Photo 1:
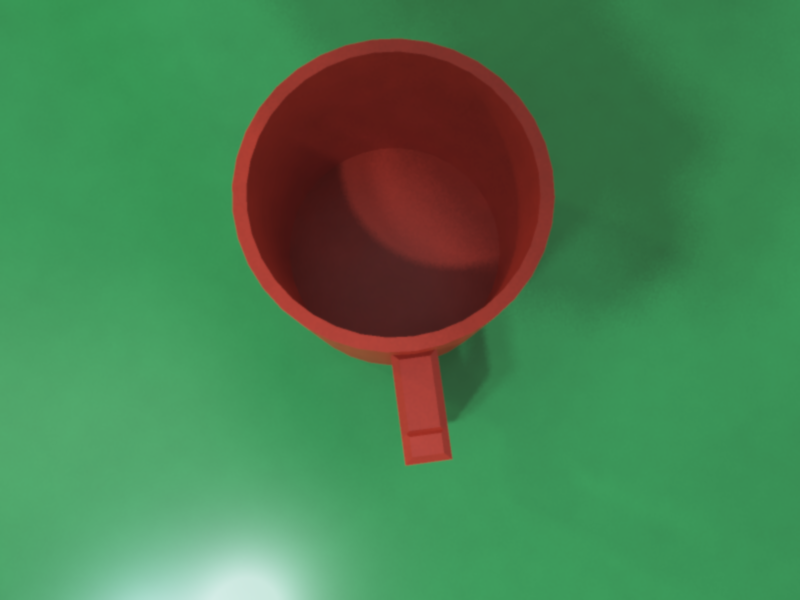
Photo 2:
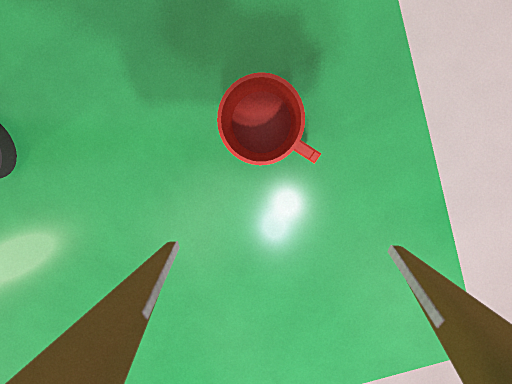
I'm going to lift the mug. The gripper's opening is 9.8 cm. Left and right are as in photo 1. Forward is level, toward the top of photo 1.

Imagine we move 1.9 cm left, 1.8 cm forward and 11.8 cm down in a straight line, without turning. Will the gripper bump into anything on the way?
No.
